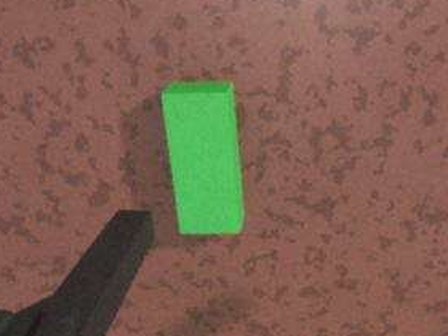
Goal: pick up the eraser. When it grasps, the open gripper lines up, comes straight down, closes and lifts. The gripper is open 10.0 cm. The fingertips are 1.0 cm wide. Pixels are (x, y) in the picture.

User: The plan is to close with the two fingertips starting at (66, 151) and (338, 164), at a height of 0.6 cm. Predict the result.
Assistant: It's held firmly, and lifts cleanly.
